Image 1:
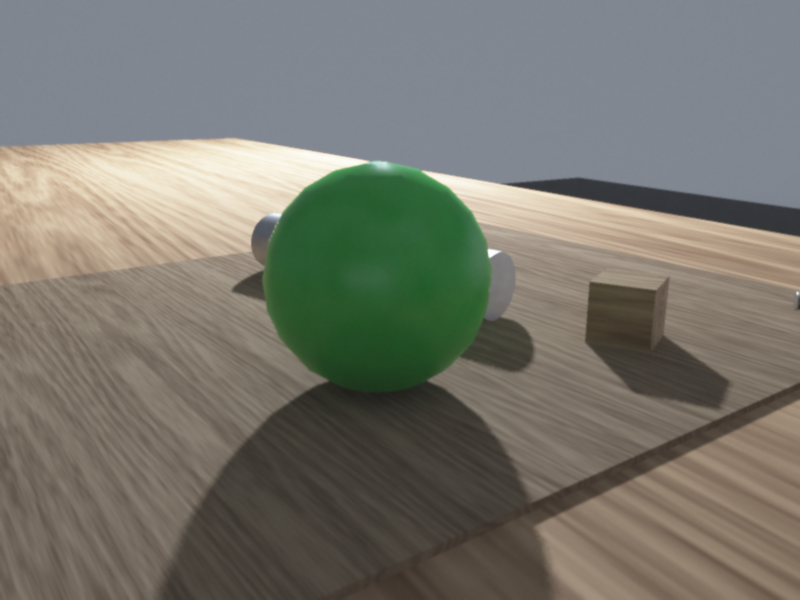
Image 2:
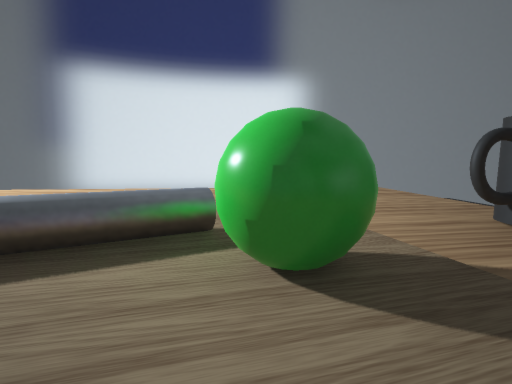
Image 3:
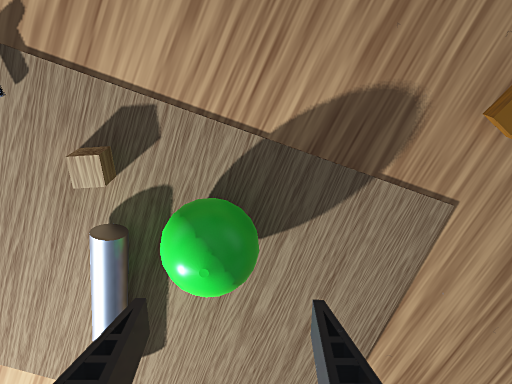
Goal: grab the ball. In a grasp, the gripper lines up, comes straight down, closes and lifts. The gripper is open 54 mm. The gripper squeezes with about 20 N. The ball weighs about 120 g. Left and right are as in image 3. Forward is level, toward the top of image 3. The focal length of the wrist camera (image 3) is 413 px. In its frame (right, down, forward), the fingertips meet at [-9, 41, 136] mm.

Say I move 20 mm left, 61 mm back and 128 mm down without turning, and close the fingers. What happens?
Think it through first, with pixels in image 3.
Open fingertips: [176, 268] and [256, 269]
Their height above the table: 69 mm
Way in: clear.
The fingers overlap it by 4 mm from their tips.
They meet a corner or a slope.
That's too steep for friction to hold.
Answer: It slips out of the fingers as they lift.

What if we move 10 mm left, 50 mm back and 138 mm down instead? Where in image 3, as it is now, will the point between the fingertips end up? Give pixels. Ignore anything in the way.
[231, 248]

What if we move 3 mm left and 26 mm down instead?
[226, 273]

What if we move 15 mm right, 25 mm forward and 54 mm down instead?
[272, 188]

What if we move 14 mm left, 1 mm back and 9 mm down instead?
[191, 303]

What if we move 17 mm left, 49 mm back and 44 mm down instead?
[202, 342]
